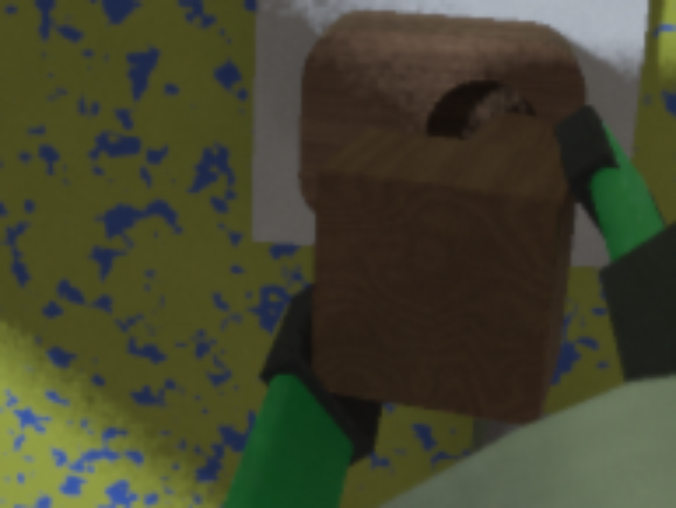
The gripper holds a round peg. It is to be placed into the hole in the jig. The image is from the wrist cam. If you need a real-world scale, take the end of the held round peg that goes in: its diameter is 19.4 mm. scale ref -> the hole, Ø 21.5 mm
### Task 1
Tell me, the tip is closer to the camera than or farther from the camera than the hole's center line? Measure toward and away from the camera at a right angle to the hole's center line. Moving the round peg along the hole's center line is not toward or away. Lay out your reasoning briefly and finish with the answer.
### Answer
Tip at x=515, y=164, hole at x=482, y=135
Gap along the axis ≈ 3.1 mm
Pushed straight in, it lands at x=514, y=159
Its miss has a component of 24.6 px farther from the camera
Scale that way ≈ 5.13 px/mm
Offset = 24.6 / 5.13 = 4.8 mm
Answer: farther
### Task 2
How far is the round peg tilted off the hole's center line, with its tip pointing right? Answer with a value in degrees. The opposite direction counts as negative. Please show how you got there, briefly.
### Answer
Tip at x=515, y=164
50 mm back along its center line: x=459, y=252
If it were straight, that would be at x=524, y=267
The difference has a component of 63.9 px left
At about 7.01 px/mm, that's 63.9 / 7.01 = 9.1 mm
Its back end leans asin(9.1 / 50) = 10° that way, so its tip points right
Answer: +10
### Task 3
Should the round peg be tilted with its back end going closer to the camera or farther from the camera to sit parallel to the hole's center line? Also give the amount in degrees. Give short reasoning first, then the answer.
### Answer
Tip at x=515, y=164
50 mm back along its center line: x=459, y=252
If it were straight, that would be at x=524, y=267
The difference has a component of 15.4 px closer to the camera
At about 6.49 px/mm, that's 15.4 / 6.49 = 2.4 mm
Its back end leans asin(2.4 / 50) = 3° that way, so its tip points farther from the camera
Answer: 3° farther
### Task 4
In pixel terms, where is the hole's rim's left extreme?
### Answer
x=425, y=138
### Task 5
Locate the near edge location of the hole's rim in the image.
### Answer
x=479, y=79
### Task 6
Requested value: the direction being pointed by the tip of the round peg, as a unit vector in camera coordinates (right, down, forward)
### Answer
[0.23, -0.22, 0.95]
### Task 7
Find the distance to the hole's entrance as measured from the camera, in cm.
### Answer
20.8 cm
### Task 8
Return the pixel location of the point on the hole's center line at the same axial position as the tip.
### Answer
x=482, y=140
